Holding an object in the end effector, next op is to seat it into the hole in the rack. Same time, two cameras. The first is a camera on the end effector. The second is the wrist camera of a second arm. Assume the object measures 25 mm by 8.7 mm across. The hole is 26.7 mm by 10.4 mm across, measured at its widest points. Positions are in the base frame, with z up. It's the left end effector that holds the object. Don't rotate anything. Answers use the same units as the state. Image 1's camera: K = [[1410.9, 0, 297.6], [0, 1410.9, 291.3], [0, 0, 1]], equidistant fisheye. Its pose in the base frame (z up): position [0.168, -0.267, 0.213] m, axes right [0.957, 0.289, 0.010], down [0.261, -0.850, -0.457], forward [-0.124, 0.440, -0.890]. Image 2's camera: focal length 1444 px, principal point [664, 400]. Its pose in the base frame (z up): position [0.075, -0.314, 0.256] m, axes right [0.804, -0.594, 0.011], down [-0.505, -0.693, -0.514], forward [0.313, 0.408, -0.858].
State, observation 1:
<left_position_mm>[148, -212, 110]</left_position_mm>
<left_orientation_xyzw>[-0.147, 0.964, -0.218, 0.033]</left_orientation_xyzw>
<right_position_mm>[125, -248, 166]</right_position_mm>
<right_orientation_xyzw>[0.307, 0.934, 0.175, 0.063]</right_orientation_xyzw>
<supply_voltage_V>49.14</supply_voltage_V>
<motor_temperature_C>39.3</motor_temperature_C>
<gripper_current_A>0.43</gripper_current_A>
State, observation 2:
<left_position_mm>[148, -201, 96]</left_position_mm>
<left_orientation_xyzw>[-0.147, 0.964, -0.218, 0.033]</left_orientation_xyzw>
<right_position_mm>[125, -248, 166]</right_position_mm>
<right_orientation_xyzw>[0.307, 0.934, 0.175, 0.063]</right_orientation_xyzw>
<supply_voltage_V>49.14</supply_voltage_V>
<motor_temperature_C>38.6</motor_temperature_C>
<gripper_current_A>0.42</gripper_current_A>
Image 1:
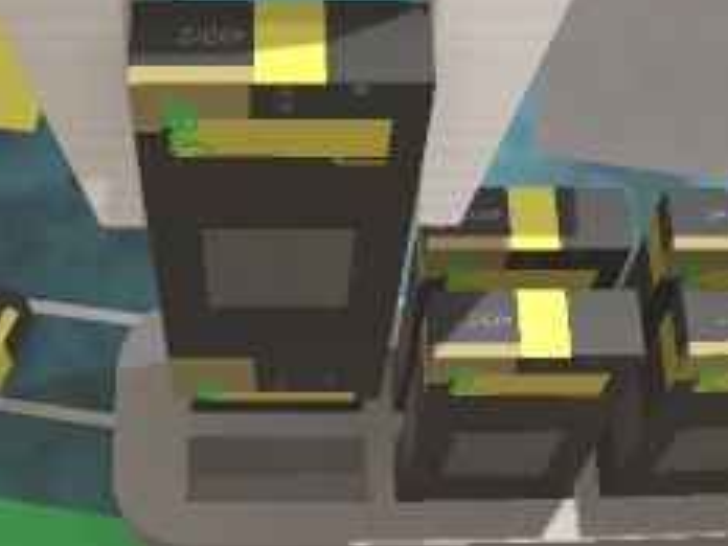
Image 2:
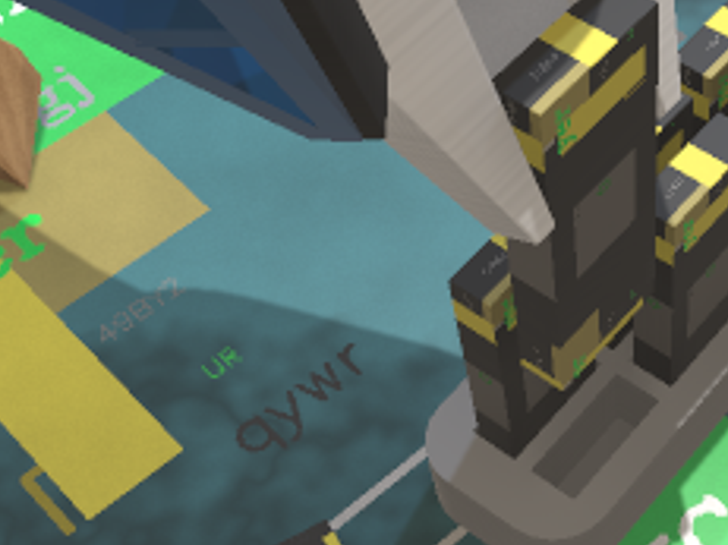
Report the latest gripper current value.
0.42 A
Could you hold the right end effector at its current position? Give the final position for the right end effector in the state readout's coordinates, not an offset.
[125, -248, 166]
